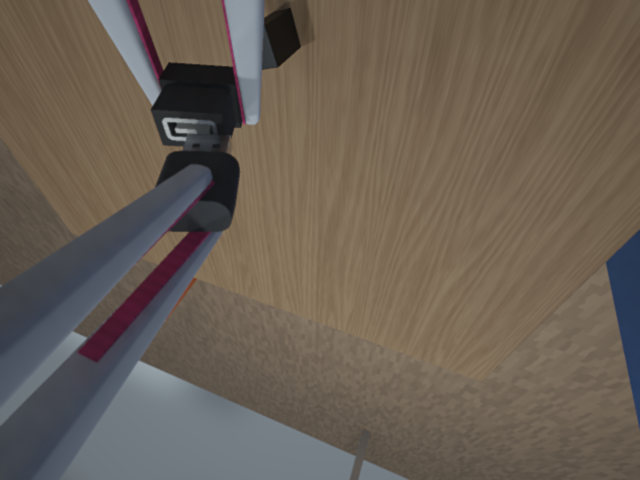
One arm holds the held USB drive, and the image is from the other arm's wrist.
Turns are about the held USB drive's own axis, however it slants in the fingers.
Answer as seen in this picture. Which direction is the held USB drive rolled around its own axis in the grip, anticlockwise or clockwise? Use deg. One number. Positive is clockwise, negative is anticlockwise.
1.7
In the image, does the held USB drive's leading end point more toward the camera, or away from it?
away
